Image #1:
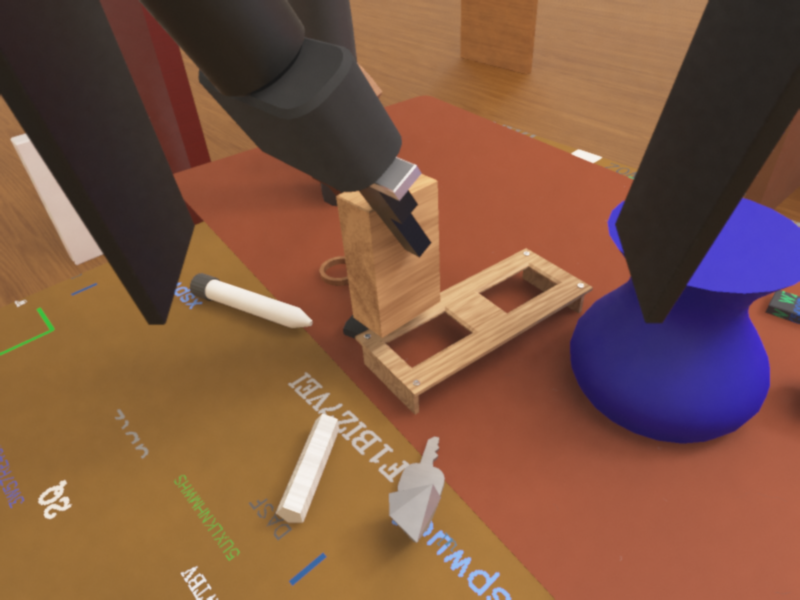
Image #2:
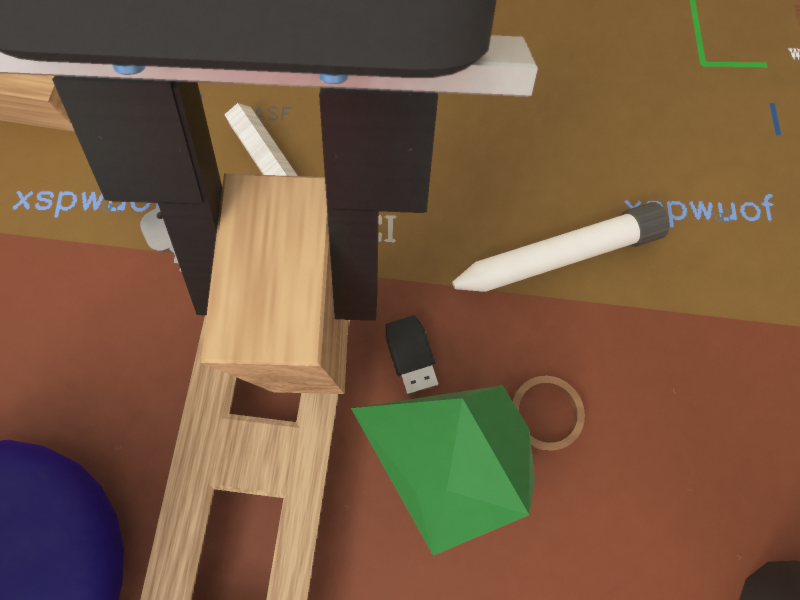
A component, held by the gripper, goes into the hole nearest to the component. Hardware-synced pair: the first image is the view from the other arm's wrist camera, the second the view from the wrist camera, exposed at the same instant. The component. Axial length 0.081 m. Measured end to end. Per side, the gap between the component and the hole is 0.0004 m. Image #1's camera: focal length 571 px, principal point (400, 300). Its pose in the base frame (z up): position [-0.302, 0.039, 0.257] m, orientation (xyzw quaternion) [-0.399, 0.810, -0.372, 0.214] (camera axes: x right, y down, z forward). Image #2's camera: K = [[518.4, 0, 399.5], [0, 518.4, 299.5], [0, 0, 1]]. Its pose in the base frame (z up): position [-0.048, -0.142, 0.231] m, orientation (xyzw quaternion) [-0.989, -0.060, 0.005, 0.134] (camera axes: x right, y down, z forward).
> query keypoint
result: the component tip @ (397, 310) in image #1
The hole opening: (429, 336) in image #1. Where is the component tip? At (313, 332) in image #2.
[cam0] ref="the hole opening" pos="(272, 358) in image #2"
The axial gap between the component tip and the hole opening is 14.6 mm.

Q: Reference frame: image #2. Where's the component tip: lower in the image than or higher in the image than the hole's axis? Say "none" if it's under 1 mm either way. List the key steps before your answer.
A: Leading end at (313, 332), hole at (272, 358)
Gap along the axis ≈ 14.6 mm
Pushed straight in, it lands at (318, 339)
Its miss has a component of 19.5 px up in the image
Scale that way ≈ 2.44 px/mm
Offset = 19.5 / 2.44 = 8.0 mm
Final answer: Higher

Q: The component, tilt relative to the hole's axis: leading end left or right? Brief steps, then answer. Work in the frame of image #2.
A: Leading end at (313, 332)
50 mm back along its center line: (291, 298)
If it were straight, that would be at (286, 296)
The difference has a component of 5.1 px right
At about 3.47 px/mm, that's 5.1 / 3.47 = 1.5 mm
Its back end leans asin(1.5 / 50) = 2° that way, so its leading end points left
Final answer: Left

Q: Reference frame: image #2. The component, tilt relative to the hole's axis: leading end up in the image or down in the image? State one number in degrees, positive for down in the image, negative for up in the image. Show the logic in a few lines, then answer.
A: Leading end at (313, 332)
50 mm back along its center line: (291, 298)
If it were straight, that would be at (286, 296)
The difference has a component of 2.0 px down in the image
At about 3.34 px/mm, that's 2.0 / 3.34 = 0.6 mm
Its back end leans asin(0.6 / 50) = 1° that way, so its leading end points up in the image
Final answer: -1

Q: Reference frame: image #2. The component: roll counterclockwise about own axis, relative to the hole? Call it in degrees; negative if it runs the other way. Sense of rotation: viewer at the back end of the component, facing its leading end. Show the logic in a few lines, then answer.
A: Across its leading end, its midline runs from (280, 331) to (345, 333)
Matched to the hole, that would run from (281, 328) to (345, 336)
So it's rolled about 6° counterclockwise
Final answer: +6

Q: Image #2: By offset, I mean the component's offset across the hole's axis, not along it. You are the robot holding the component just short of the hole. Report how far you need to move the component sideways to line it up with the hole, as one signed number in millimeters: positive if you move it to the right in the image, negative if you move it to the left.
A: -18.3 mm

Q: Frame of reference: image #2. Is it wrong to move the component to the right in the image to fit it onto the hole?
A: Yes
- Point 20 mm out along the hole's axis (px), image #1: (428, 310)
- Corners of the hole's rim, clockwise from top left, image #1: (384, 341), (444, 309), (473, 331), (411, 366)
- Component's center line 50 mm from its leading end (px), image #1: (391, 238)
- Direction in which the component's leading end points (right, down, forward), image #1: [0.06, 0.79, 0.61]
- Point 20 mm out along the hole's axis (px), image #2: (260, 350)
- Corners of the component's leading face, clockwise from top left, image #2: (285, 275), (348, 277), (342, 392), (275, 390)
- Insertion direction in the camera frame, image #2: [-0.01, 0.27, 0.96]
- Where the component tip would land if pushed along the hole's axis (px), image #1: (398, 328)
